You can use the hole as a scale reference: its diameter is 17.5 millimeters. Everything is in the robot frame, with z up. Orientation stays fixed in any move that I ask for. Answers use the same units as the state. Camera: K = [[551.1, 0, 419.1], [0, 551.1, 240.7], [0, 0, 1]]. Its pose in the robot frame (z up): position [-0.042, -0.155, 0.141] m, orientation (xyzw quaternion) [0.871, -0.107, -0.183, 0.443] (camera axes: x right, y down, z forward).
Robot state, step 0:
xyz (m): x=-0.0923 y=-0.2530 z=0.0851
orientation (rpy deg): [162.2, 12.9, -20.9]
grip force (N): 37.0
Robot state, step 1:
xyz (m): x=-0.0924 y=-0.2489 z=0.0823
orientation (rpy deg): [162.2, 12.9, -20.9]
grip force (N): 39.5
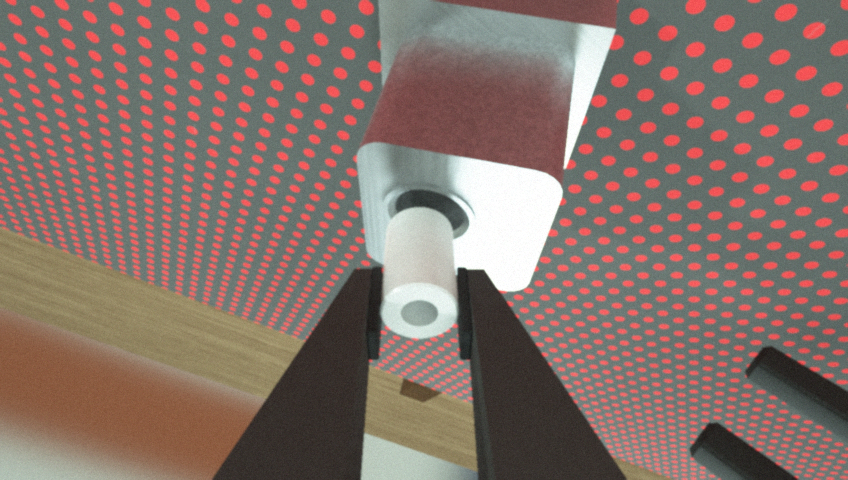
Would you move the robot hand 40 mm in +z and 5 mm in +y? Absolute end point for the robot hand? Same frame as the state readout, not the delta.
x=-0.0924 y=-0.2439 z=0.1223
